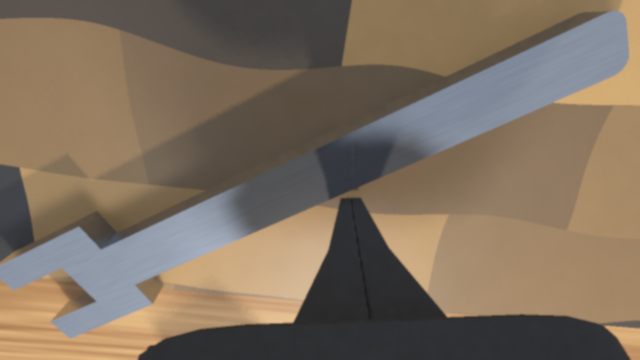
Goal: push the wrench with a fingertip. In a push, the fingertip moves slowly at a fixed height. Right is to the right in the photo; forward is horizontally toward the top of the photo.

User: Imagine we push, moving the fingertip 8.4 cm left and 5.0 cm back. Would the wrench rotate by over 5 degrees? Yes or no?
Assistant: No

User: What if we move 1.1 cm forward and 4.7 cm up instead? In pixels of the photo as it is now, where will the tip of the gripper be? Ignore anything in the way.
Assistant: [378, 279]

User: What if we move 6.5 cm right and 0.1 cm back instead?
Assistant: [545, 205]
